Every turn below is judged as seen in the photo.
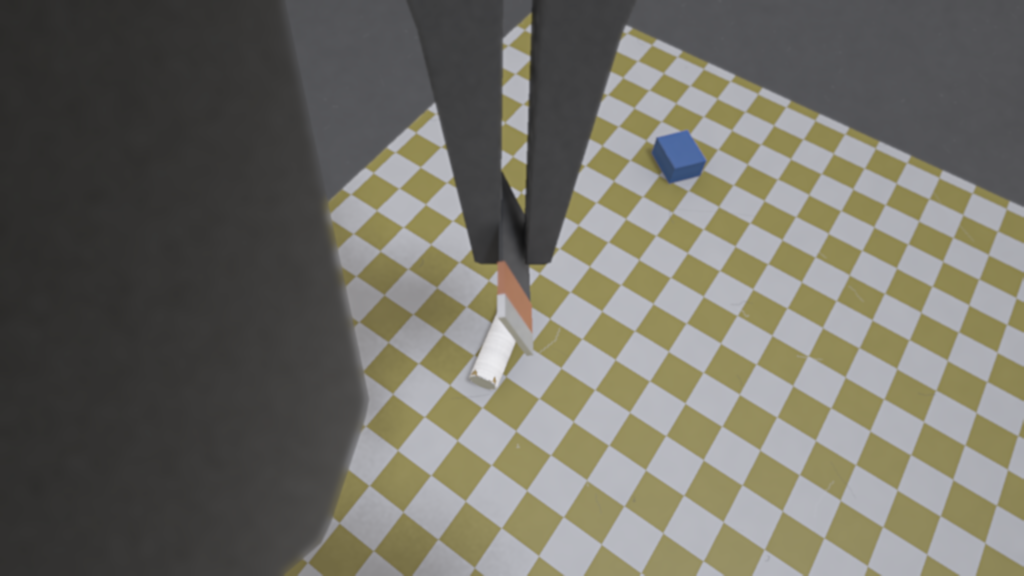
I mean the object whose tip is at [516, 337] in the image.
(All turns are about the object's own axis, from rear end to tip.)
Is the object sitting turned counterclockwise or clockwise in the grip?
Counterclockwise

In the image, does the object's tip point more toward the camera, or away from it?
Toward
